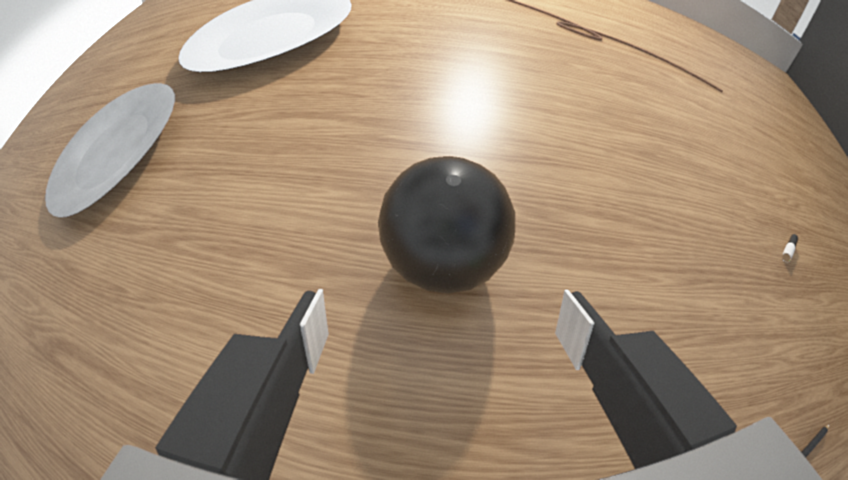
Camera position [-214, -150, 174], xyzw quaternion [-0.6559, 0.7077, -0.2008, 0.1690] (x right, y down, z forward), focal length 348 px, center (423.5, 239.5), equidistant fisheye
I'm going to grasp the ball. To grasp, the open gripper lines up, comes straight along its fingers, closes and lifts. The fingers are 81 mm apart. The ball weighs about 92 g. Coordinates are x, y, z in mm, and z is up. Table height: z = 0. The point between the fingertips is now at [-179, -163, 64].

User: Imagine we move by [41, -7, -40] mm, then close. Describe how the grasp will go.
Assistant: It's held firmly, and lifts cleanly.
